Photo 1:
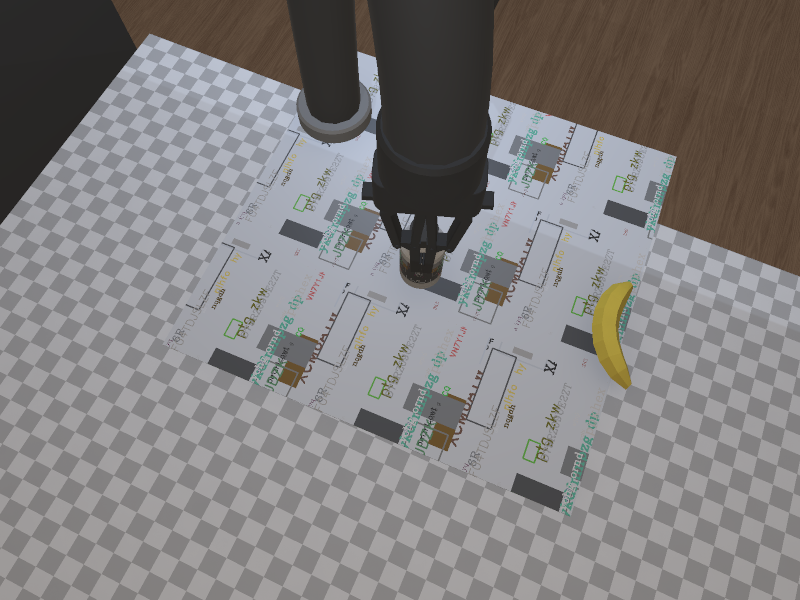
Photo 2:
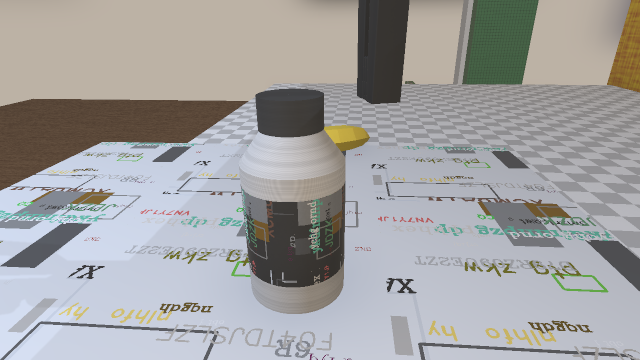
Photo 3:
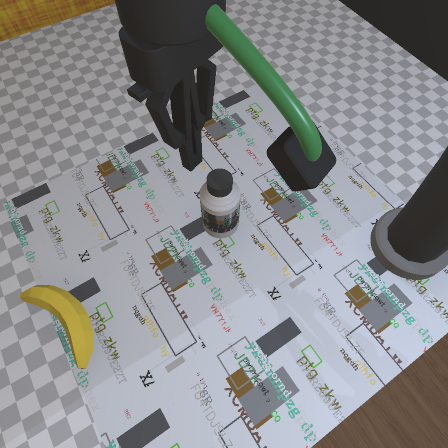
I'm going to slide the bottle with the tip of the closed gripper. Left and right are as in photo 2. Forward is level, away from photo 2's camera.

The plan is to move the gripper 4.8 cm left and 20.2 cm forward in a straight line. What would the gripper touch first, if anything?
Nothing
